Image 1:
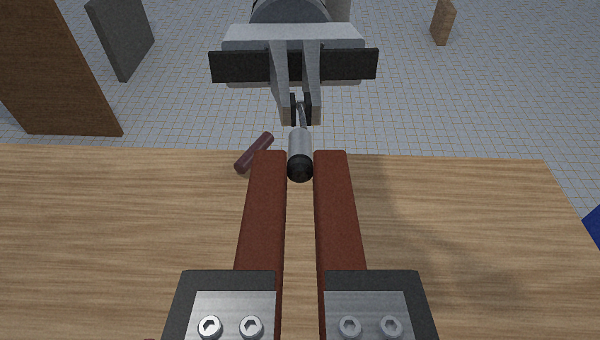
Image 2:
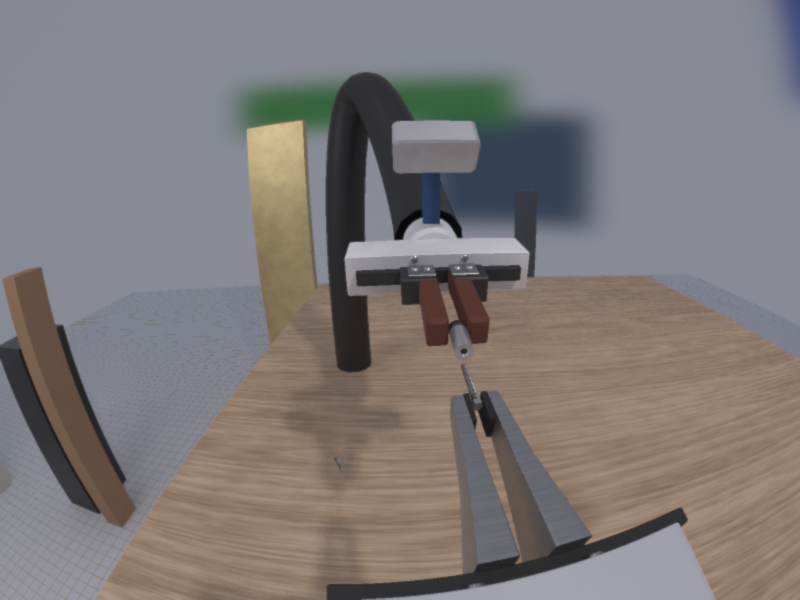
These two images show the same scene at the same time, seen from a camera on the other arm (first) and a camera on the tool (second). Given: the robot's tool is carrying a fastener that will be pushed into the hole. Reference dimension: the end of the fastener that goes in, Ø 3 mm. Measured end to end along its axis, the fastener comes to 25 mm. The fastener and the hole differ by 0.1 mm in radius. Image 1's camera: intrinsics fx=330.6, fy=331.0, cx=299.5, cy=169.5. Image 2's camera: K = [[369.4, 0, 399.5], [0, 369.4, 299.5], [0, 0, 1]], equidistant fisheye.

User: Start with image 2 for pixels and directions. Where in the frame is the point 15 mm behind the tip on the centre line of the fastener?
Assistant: (471, 388)
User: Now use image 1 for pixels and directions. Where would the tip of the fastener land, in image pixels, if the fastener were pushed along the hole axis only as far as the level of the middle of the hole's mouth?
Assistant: (304, 140)
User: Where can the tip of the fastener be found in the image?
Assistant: (303, 129)
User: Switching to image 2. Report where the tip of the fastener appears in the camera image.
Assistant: (463, 365)
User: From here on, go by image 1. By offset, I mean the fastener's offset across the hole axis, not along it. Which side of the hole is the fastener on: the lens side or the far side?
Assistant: the far side
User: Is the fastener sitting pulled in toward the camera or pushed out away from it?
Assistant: Pushed out away from the camera, 1.2 mm.
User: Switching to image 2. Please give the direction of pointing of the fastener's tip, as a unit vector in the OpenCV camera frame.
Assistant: [-0.08, -0.51, 0.86]
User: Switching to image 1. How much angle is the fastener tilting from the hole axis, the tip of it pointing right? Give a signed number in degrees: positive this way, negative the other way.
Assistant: 3
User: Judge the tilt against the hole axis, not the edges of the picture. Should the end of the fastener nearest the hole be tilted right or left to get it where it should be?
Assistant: left
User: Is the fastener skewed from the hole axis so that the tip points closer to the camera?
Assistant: yes
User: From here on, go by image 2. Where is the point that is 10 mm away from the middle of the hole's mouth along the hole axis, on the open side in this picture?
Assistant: (468, 365)
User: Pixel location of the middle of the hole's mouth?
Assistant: (464, 352)
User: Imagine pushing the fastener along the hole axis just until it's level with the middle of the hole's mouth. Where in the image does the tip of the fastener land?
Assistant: (460, 354)
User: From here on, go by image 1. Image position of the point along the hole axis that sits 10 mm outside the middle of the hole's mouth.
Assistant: (300, 124)
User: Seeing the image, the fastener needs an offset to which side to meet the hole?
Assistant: The left
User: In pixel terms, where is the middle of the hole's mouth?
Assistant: (300, 137)
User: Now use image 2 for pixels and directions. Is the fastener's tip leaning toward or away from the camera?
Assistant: It's leaning toward the camera.
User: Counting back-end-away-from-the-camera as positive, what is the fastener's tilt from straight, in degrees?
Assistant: 5 degrees
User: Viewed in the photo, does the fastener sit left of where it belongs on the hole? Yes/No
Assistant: Yes
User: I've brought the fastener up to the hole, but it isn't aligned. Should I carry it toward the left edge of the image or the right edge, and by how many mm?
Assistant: The right edge, 1.9 mm
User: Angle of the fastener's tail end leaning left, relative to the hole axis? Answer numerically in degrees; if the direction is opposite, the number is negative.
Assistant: -2
